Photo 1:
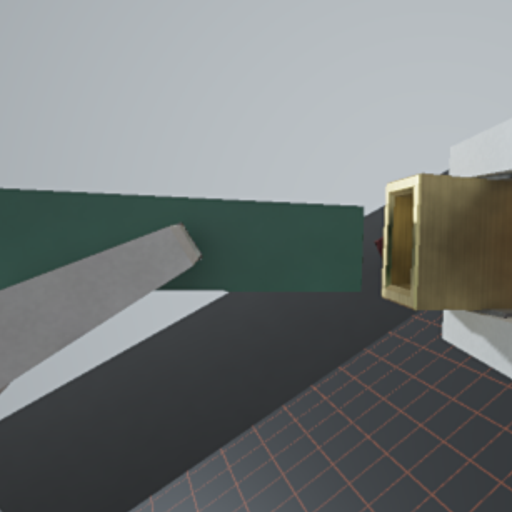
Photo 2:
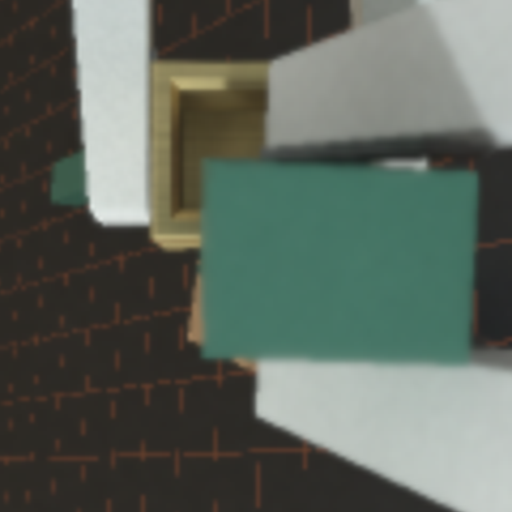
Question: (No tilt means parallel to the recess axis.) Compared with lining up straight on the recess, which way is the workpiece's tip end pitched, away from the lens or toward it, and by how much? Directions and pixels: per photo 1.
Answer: Toward the lens, 5.9°

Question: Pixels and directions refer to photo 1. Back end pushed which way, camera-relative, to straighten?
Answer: Toward the camera.

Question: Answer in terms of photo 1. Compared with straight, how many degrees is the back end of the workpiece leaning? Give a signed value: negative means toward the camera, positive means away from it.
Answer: +5.9°

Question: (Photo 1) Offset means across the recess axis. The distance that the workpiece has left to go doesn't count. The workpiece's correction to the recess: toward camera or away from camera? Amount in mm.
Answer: Toward camera, 7 mm.

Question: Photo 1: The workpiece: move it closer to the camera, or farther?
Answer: Closer

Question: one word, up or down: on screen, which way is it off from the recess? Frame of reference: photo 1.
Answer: down

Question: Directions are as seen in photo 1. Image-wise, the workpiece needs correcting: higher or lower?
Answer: Higher
